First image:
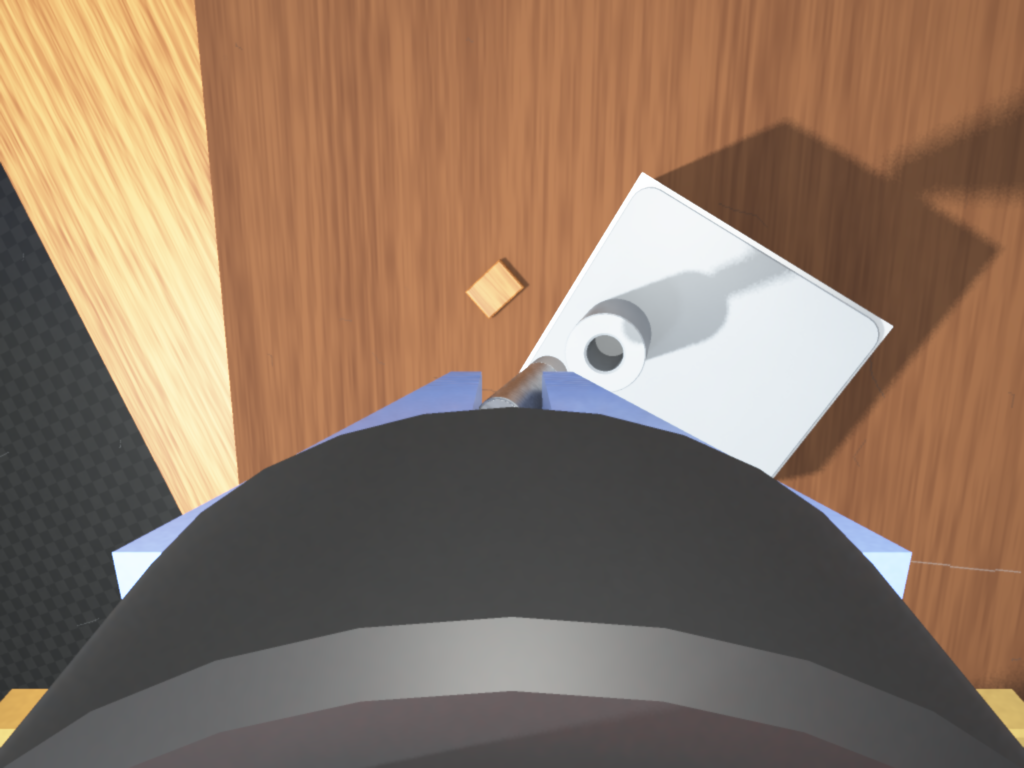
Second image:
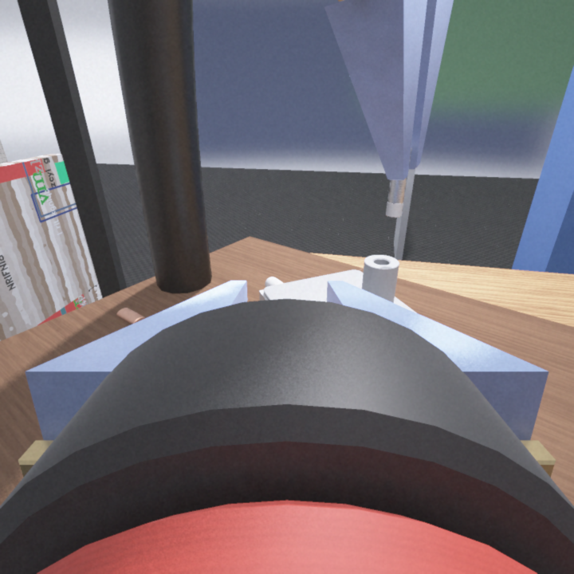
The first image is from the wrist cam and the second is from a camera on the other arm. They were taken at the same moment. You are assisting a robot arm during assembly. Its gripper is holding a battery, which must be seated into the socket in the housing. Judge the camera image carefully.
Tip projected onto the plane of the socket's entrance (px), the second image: [388, 256]
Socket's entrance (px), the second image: [381, 261]
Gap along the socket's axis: 30.2 mm
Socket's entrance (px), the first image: [604, 353]
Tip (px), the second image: [393, 215]
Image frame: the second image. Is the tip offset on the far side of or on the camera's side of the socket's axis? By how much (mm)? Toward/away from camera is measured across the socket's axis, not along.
Far side, 10.6 mm
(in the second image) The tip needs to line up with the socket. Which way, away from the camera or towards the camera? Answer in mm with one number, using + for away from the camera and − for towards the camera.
-10.6
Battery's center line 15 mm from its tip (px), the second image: [396, 193]
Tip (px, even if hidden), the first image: [548, 375]
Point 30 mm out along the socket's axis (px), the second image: [386, 220]
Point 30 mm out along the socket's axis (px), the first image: [592, 376]
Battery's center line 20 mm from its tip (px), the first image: [529, 393]
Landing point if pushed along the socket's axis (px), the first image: [566, 352]
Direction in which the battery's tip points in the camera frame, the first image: [0.28, -0.23, 0.93]
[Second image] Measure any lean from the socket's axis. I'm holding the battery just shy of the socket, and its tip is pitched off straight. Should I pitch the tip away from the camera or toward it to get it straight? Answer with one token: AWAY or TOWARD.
AWAY
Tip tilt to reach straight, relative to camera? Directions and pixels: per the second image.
2.9° away from the camera.
